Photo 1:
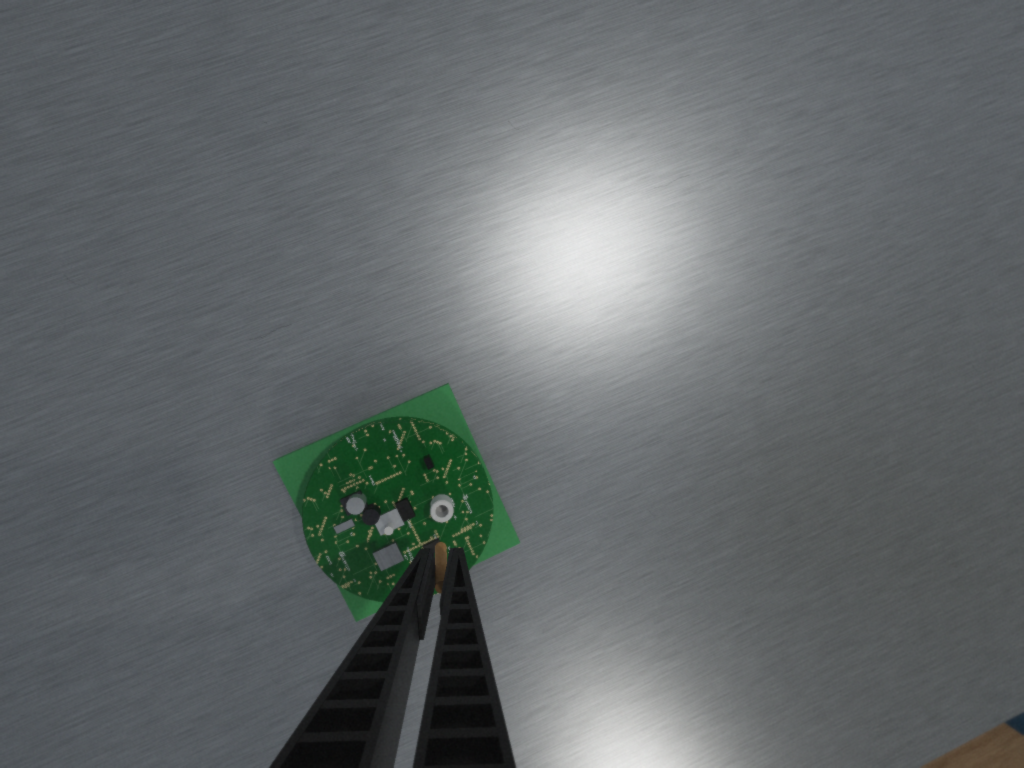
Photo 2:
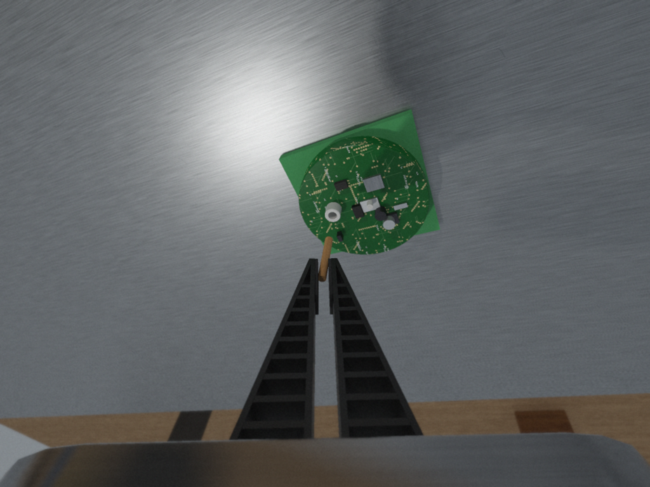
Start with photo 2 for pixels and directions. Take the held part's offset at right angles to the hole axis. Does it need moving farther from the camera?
Yes.
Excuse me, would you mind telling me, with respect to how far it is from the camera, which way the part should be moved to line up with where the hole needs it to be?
Farther from the camera
